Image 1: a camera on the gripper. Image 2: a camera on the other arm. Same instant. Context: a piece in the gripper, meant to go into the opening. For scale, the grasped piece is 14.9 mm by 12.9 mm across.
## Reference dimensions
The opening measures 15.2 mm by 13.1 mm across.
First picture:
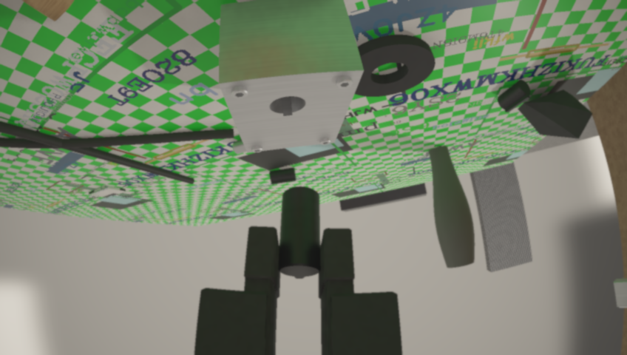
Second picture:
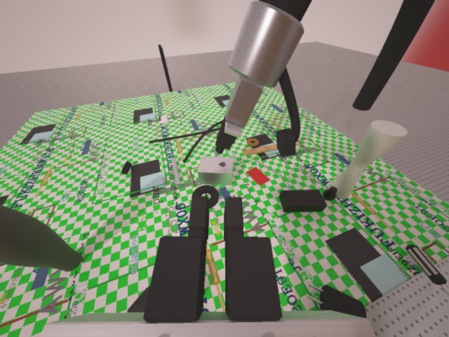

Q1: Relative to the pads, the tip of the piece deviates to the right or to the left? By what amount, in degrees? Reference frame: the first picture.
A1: 0 degrees
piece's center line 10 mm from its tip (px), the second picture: (221, 147)
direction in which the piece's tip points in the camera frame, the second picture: [-0.36, 0.73, 0.58]
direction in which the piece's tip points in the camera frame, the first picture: [0.00, -0.82, 0.58]
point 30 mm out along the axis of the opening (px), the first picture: (298, 187)
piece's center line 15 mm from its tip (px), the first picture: (300, 235)
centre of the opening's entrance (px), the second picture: (222, 164)
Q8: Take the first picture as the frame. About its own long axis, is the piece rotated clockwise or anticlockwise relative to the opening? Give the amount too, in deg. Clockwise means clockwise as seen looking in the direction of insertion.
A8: 0 degrees
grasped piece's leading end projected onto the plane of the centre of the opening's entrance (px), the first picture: (290, 112)
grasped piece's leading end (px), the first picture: (300, 195)
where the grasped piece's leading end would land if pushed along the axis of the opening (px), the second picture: (219, 164)
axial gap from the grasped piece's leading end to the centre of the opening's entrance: 31.9 mm
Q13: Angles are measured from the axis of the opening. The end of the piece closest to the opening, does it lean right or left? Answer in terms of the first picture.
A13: It leans right.
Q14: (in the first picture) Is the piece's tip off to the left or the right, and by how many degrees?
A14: The right, 8°
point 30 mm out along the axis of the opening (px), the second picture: (222, 152)
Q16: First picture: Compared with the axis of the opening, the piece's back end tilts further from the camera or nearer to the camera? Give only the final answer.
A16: nearer
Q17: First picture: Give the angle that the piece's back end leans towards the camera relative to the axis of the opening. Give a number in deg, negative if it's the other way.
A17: 22
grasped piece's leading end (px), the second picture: (219, 151)
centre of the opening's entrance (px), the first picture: (287, 105)
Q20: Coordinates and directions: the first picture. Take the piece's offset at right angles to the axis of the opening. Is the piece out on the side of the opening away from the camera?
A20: Yes
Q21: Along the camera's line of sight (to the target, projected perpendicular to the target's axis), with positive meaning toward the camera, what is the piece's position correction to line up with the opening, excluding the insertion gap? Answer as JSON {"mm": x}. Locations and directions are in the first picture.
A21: {"mm": 5.6}
